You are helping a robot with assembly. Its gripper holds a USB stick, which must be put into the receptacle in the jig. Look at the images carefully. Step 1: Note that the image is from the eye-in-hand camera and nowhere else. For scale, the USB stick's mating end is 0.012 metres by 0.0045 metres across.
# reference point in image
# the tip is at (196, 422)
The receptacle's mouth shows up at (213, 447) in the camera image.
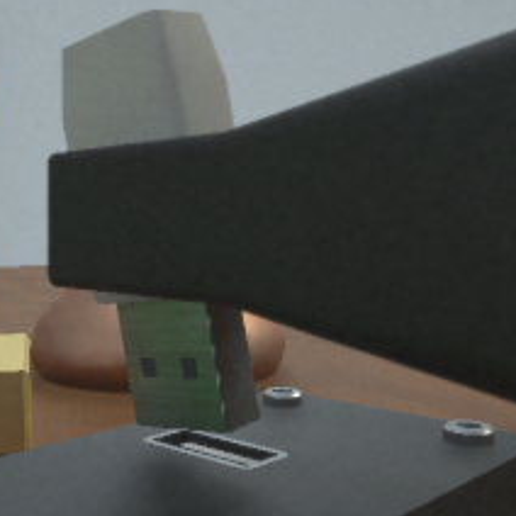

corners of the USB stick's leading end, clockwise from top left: (135, 426), (169, 412), (262, 419), (228, 435)
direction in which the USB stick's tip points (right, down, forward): [0.17, 0.99, 0.02]
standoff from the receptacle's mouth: 2.9 mm
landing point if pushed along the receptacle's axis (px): (197, 454)
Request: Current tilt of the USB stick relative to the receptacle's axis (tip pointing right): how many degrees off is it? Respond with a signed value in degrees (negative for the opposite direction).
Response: 9
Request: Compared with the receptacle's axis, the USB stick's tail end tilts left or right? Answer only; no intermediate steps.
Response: left
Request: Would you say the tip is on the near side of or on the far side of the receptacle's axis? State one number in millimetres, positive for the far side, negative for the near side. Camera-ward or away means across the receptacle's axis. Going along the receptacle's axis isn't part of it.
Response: -2.4
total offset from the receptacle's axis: 2.8 mm
